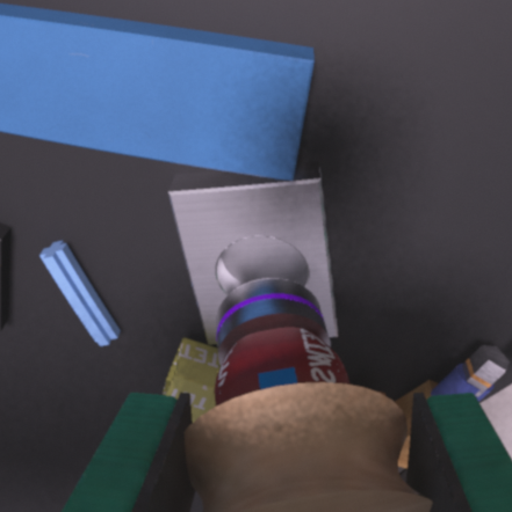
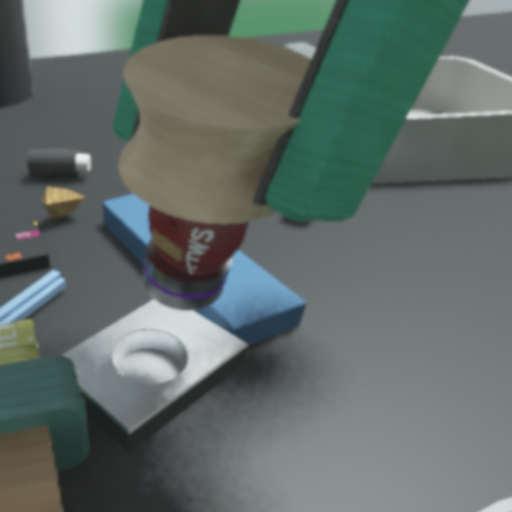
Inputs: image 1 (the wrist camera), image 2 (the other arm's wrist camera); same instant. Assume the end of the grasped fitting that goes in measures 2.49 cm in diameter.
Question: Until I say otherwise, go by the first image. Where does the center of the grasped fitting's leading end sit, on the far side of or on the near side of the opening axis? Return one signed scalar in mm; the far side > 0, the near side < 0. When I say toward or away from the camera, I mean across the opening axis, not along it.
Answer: -9.8

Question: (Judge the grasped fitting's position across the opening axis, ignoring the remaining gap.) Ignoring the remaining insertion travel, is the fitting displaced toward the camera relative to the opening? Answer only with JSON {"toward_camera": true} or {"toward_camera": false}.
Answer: {"toward_camera": true}

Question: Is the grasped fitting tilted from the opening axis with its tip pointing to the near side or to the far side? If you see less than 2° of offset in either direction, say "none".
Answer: none

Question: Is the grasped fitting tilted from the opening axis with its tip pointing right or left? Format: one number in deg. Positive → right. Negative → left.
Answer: -9
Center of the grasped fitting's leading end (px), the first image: (268, 315)
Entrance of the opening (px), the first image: (262, 274)
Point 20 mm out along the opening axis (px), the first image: (258, 321)
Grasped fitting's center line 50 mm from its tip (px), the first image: (302, 498)
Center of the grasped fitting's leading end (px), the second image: (182, 283)
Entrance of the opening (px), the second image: (149, 354)
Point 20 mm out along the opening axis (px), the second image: (151, 310)
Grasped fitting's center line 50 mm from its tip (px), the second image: (216, 127)
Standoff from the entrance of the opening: 28.3 mm
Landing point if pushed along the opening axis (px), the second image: (176, 348)
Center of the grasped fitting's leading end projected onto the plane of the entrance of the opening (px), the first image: (273, 247)
